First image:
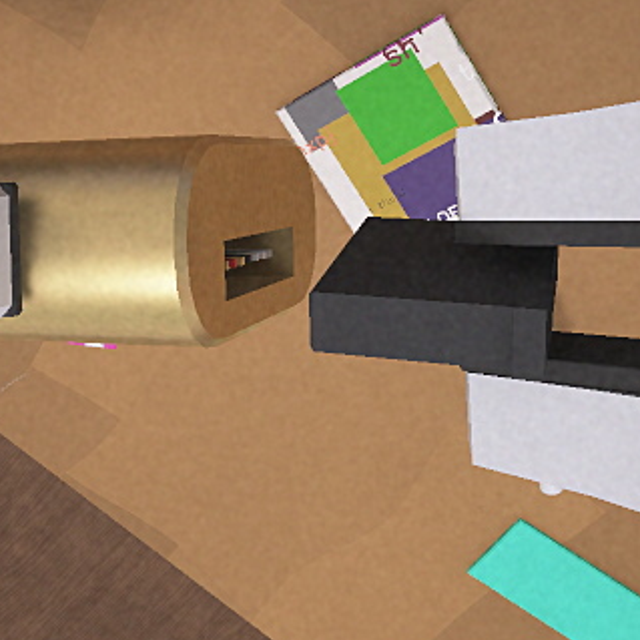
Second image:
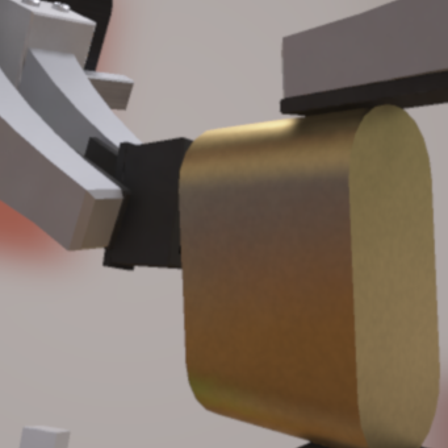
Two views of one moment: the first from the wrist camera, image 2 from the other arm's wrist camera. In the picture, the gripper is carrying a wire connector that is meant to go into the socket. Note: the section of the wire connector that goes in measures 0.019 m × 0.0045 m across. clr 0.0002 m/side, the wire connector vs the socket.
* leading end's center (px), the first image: (339, 277)
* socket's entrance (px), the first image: (262, 260)
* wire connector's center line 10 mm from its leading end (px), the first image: (470, 286)
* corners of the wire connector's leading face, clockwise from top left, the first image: (364, 216), (365, 265), (309, 351), (307, 291)
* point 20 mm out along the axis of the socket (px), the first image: (492, 261)
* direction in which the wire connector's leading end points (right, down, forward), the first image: [-0.93, -0.04, 0.36]
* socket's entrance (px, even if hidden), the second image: (236, 265)
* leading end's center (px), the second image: (187, 203)
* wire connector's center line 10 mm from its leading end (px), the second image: (145, 205)
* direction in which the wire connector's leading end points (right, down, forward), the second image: [0.60, -0.05, -0.80]
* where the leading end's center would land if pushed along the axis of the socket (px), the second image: (236, 201)
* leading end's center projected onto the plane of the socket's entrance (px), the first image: (229, 275)

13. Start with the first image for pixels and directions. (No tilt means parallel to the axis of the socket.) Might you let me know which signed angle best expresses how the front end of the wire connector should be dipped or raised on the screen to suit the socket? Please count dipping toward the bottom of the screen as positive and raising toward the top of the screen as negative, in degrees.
+3°

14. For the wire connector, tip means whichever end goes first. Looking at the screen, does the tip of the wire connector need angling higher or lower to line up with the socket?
Lower

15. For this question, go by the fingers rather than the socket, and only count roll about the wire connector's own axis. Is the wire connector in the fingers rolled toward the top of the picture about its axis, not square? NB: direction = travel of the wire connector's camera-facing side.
no

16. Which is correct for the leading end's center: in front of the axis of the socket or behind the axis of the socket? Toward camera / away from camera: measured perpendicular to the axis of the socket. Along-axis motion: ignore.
in front

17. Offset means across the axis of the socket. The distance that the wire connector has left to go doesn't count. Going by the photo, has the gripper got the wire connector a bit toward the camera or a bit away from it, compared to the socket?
A bit toward the camera, 8.5 mm.

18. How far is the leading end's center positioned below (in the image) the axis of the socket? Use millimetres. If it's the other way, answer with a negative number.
1.4

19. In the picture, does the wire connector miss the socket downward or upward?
It misses downward in the picture.

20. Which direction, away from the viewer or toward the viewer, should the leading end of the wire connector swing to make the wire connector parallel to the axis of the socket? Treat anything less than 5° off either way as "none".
none

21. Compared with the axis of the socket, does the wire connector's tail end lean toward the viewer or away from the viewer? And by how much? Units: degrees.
1° away

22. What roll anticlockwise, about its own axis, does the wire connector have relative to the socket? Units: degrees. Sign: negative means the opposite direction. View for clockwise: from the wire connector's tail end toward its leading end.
13
